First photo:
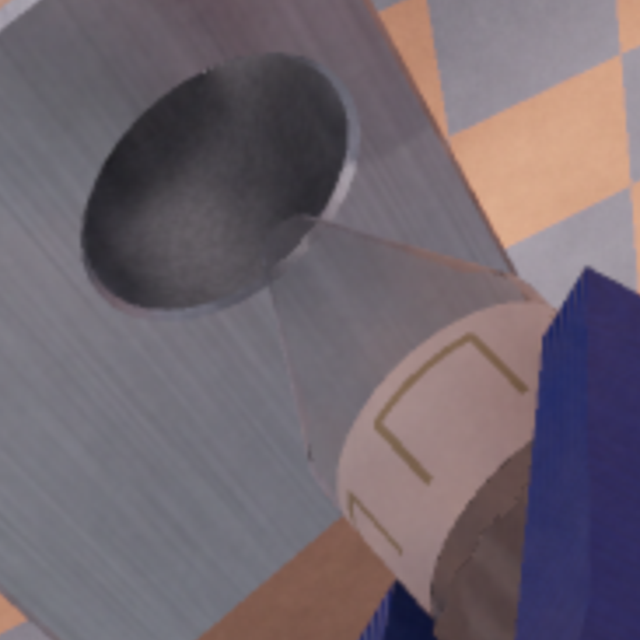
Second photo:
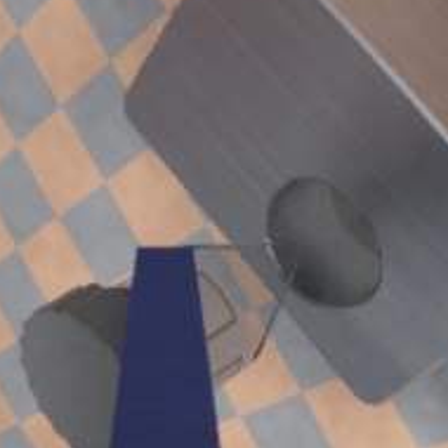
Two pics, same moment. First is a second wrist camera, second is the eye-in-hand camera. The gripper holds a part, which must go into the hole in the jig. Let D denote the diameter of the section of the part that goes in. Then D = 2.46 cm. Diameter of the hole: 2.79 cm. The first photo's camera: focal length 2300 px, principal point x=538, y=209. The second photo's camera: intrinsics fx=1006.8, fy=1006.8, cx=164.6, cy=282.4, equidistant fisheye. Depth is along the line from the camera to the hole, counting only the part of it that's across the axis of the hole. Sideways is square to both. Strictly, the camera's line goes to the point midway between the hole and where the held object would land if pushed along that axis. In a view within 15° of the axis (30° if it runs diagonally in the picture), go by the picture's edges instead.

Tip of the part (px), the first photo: x=290, y=242
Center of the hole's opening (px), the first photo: x=225, y=191
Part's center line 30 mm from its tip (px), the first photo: x=484, y=447
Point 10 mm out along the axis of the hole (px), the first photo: x=283, y=252
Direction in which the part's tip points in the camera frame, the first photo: [-0.60, -0.55, 0.58]
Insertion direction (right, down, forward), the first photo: [-0.60, -0.55, 0.58]
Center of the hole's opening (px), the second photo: x=319, y=246
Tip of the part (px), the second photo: x=286, y=257
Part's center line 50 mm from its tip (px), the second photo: x=100, y=381
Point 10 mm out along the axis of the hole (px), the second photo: x=289, y=267
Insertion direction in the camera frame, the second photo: [0.68, -0.42, 0.60]
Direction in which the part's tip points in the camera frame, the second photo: [0.68, -0.42, 0.60]
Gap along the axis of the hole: 0.78 cm
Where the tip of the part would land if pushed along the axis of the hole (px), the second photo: x=309, y=241
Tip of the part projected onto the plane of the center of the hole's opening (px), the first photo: x=245, y=195
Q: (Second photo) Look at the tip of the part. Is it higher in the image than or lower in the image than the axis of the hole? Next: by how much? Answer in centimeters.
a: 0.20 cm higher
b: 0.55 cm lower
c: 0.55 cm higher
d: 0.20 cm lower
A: a
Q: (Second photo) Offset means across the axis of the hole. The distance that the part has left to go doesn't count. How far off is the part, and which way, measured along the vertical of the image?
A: 2.0 mm toward the top
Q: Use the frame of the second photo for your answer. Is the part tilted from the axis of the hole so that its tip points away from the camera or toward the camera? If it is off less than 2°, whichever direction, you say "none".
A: none
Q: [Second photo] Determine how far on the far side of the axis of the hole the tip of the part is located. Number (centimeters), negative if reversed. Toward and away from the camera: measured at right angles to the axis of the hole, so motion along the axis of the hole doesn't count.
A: 0.16
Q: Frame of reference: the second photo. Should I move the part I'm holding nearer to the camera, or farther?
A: I should move it nearer.
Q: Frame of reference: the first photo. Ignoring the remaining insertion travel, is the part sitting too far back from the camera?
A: Yes.
